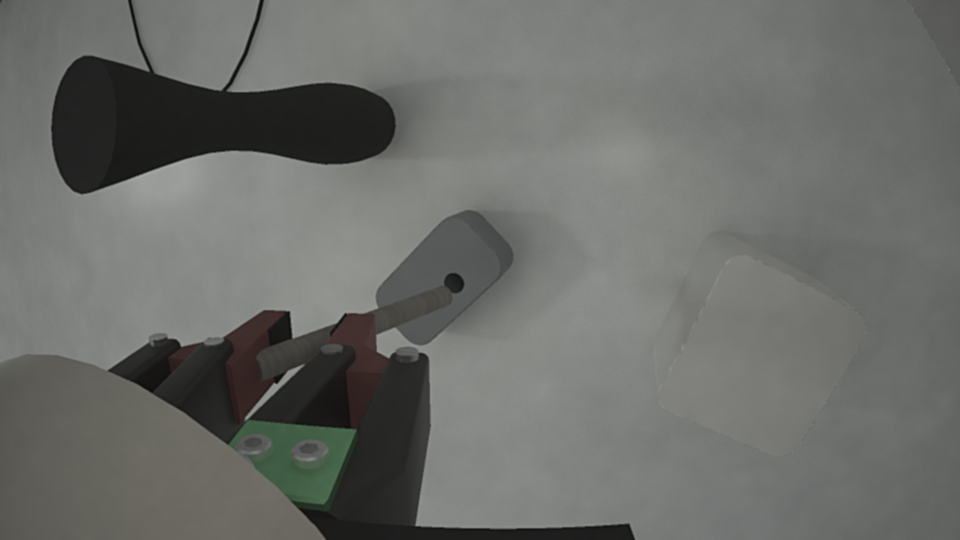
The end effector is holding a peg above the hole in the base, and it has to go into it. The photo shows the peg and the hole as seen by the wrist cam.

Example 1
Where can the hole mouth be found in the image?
[454, 283]
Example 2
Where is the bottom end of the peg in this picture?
[444, 295]
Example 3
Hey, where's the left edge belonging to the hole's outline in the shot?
[444, 282]
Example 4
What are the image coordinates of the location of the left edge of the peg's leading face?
[436, 294]
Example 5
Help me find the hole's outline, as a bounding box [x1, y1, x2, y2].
[444, 272, 464, 293]
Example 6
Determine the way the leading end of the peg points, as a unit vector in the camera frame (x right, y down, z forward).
[0.55, -0.19, 0.81]
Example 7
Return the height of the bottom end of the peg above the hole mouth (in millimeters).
22
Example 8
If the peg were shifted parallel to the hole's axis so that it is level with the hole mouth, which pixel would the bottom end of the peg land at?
[464, 279]
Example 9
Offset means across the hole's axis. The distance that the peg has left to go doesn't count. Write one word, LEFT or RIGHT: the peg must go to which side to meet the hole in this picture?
LEFT
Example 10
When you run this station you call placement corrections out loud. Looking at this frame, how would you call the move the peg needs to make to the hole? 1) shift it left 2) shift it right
1
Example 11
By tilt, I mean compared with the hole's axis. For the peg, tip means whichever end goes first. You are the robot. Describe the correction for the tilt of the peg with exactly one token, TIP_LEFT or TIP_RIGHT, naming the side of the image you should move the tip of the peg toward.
TIP_LEFT
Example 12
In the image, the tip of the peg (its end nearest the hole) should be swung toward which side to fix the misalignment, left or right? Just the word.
left
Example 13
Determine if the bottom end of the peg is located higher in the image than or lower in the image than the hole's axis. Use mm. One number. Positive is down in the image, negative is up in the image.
-2
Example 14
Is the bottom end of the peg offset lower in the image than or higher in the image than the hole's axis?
higher
